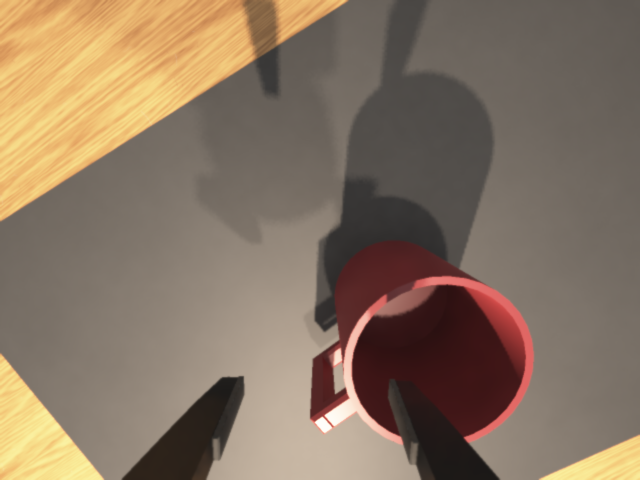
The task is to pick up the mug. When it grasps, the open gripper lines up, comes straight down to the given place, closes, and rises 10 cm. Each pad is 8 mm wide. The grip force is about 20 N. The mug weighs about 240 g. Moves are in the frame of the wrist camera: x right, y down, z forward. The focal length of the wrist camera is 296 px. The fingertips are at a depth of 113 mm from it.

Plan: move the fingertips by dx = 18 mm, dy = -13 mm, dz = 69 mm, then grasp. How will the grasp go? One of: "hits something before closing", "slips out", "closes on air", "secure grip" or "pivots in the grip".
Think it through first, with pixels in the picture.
Open fingertips: (302, 308) and (392, 310)
Their height above the table: 41 mm
Way in: clear.
The fingers overlap it by 48 mm from their tips.
Width at the pads: 4 mm
Once gripped, the pads press on it head-on.
Weight: about 240 g
Center of mass: (398, 323), 38 mm horizontally from the middle of where it's gripped
The pads can hold that.
Answer: secure grip

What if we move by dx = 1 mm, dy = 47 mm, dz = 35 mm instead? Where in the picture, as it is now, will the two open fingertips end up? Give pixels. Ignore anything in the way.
(264, 444) and (374, 446)

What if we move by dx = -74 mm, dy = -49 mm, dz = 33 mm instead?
(110, 252) and (222, 254)

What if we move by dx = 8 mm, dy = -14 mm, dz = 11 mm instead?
(271, 338) and (402, 341)

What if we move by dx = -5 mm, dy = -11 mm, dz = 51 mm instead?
(258, 319) and (357, 322)
